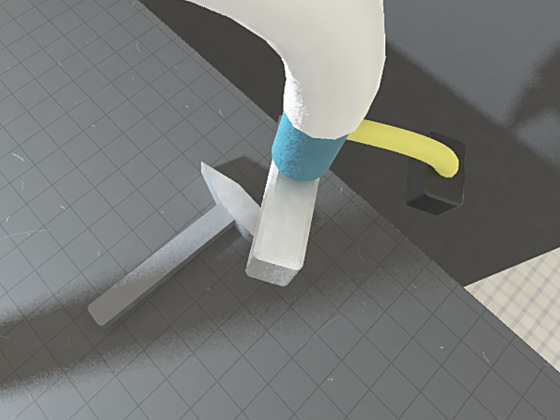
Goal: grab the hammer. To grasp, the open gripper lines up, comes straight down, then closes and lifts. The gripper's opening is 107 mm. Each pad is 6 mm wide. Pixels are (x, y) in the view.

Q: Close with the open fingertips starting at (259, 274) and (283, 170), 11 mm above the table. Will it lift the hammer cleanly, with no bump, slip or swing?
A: No.
